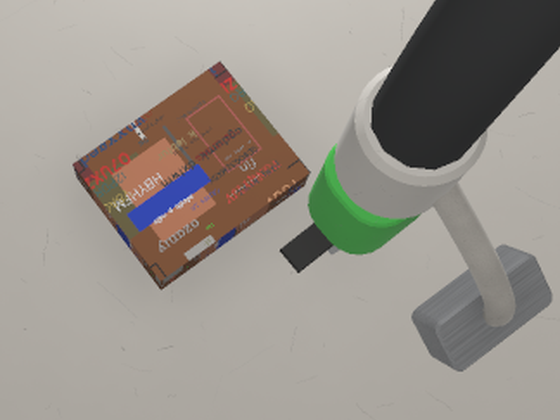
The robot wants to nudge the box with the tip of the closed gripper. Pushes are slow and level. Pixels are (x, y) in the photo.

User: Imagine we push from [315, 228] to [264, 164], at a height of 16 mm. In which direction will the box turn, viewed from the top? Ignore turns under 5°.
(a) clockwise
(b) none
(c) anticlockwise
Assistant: c
